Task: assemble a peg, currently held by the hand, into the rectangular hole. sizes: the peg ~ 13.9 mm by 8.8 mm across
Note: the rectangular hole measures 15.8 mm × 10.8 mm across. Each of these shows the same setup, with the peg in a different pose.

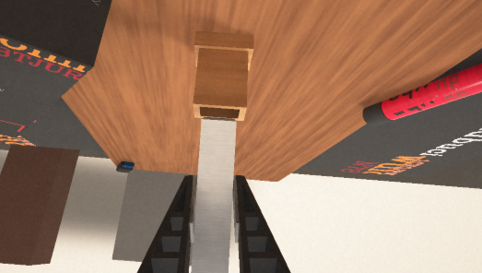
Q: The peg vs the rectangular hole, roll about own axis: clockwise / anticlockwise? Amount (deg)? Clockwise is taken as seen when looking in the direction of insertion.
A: anticlockwise, 1°
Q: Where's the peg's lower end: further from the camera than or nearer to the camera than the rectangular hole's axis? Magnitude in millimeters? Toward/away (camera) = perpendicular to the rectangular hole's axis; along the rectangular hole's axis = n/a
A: further, 2.2 mm
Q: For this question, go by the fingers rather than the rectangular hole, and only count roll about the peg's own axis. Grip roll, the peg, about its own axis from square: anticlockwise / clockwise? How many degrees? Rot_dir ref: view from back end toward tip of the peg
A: anticlockwise, 2°
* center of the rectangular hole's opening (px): (219, 112)
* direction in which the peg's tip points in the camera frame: [0.06, -0.99, 0.15]

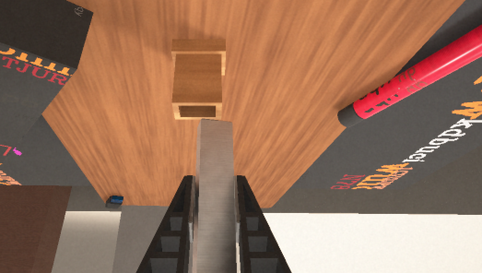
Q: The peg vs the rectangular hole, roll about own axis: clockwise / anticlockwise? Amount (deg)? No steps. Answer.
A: clockwise, 13°
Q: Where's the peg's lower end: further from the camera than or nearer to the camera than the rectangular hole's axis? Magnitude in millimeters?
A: further, 5.9 mm
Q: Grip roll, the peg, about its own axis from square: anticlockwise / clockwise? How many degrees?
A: clockwise, 13°
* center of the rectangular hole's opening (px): (197, 111)
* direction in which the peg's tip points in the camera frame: [0.00, -0.81, 0.59]

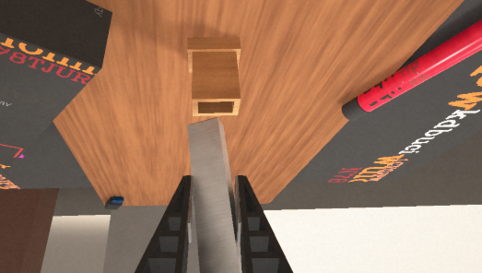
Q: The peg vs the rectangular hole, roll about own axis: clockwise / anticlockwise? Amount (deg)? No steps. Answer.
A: anticlockwise, 19°
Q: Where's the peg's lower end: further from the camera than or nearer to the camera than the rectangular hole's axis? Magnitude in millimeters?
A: further, 3.6 mm
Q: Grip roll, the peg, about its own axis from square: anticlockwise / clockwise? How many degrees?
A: anticlockwise, 17°
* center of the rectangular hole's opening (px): (215, 107)
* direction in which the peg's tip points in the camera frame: [-0.13, -0.80, 0.58]

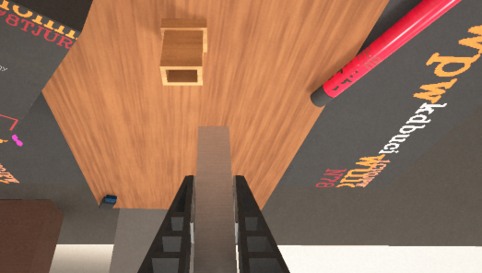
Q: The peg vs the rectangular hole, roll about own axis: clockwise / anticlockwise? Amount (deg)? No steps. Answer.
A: anticlockwise, 1°
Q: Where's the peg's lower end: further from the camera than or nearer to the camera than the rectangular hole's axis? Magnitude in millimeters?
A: further, 1.4 mm
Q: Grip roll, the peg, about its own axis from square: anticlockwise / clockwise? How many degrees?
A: 0°
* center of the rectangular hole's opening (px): (181, 76)
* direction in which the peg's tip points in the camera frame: [-0.02, -0.63, 0.77]

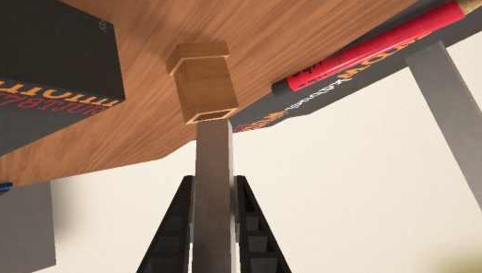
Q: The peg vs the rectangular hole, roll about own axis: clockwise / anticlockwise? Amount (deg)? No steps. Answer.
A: anticlockwise, 37°
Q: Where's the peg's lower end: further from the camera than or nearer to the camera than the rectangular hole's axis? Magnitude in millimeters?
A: nearer, 1.7 mm
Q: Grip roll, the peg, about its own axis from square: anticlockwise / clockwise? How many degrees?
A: anticlockwise, 14°
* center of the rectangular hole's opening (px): (211, 116)
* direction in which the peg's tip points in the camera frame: [0.00, -0.81, 0.59]
